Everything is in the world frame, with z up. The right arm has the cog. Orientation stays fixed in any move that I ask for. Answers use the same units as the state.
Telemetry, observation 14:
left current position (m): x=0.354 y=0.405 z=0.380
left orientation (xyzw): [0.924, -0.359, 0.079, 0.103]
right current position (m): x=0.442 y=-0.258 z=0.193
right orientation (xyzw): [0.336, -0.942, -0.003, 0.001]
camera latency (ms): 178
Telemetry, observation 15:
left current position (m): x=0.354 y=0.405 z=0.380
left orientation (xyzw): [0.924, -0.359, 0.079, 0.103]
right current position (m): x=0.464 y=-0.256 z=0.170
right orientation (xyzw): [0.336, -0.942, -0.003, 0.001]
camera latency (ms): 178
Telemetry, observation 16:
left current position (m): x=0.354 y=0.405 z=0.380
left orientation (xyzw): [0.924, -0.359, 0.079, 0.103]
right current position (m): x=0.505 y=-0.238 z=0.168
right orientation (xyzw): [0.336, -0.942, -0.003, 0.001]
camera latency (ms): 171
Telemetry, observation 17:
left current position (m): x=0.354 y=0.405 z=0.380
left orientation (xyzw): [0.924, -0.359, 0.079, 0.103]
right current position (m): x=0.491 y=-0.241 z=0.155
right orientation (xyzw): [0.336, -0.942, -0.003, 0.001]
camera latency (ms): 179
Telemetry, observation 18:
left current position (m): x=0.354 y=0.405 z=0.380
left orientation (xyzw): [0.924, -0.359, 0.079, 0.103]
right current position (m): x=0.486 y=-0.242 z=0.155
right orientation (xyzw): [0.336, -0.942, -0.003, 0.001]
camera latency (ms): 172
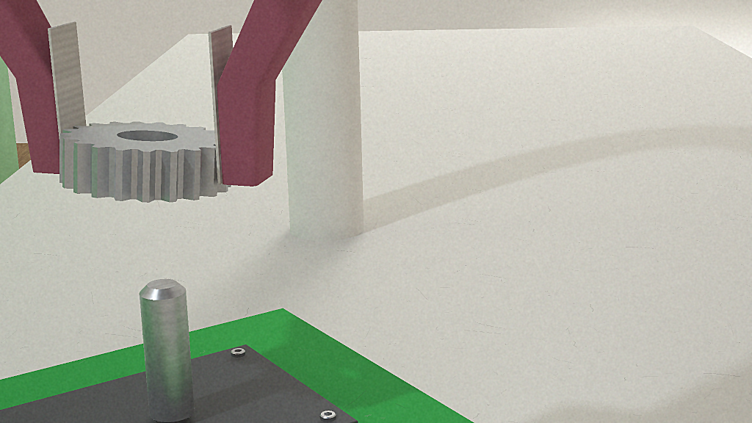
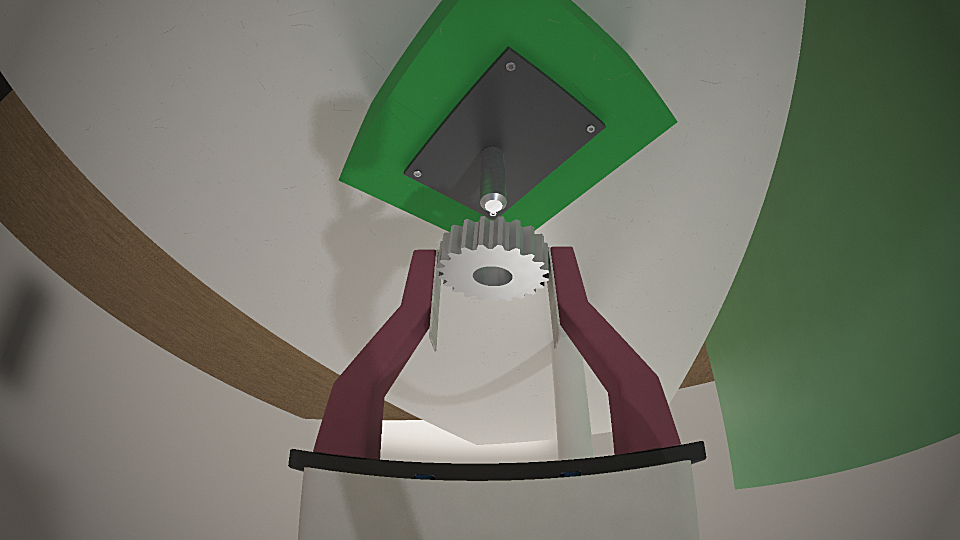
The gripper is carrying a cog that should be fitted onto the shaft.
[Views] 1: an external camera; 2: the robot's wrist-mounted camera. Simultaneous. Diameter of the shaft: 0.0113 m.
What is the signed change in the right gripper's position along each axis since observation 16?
x=-0.019 y=-0.004 z=-0.013
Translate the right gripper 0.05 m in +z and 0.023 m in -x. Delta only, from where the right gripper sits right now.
x=-0.023 y=0.000 z=0.050
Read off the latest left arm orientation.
[0.924, -0.359, 0.079, 0.103]
